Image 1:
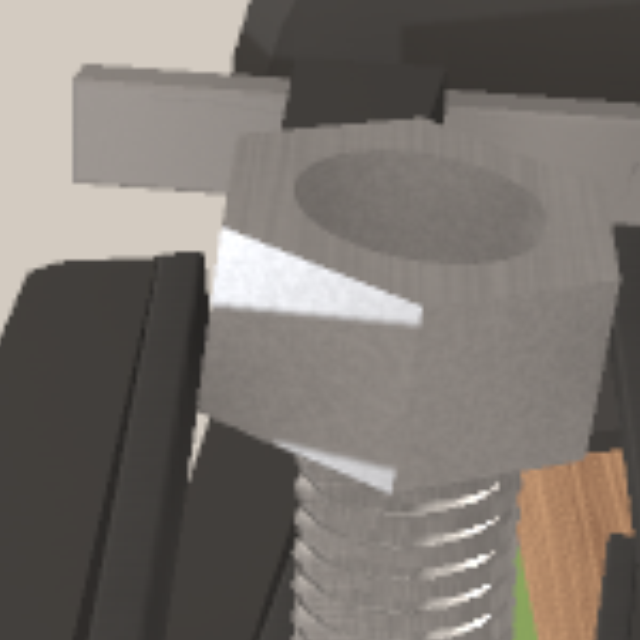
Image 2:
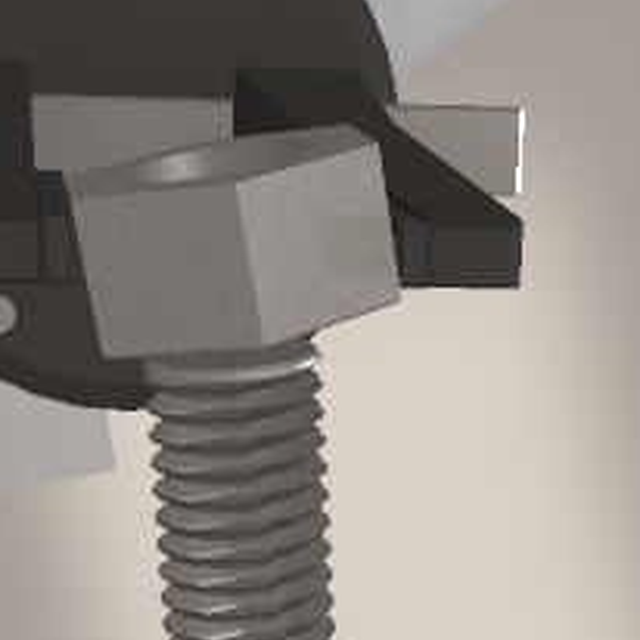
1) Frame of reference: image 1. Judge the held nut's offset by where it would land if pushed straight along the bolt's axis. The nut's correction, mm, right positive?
1.0 mm

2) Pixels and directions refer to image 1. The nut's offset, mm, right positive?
-1.0 mm

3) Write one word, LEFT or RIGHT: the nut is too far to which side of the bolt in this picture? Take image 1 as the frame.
LEFT

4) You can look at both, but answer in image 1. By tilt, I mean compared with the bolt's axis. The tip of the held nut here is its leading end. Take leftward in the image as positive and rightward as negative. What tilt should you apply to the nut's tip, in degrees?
-7°

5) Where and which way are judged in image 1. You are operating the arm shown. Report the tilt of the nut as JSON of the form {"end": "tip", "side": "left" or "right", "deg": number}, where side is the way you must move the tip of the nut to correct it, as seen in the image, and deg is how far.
{"end": "tip", "side": "right", "deg": 7}

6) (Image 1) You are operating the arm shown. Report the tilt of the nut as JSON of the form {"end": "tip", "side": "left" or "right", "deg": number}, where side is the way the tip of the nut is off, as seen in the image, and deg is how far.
{"end": "tip", "side": "left", "deg": 7}

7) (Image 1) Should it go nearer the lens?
No

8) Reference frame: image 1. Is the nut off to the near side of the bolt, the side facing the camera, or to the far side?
near
